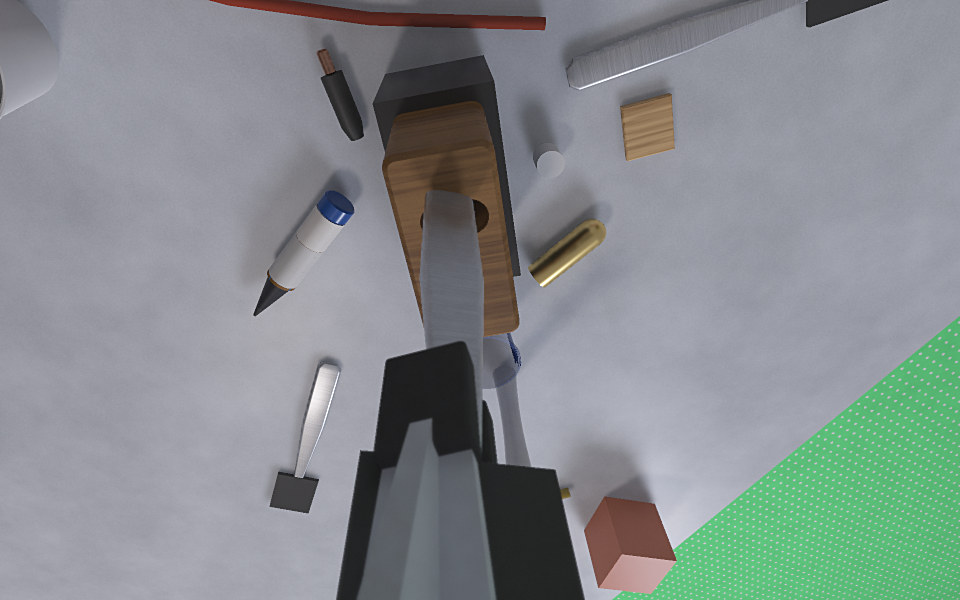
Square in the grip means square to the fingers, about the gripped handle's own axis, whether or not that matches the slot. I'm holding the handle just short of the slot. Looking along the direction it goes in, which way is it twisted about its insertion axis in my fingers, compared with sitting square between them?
Clockwise
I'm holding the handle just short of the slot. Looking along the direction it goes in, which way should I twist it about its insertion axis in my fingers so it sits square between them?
Counterclockwise
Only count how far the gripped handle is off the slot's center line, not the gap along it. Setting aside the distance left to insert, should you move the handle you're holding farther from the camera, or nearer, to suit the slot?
Farther
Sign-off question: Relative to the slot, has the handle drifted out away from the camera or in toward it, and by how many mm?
In toward the camera, 8.6 mm
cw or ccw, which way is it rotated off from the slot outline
cw
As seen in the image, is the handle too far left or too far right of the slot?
Too far left
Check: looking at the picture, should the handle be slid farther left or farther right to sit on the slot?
Farther right
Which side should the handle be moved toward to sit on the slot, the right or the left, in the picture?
right
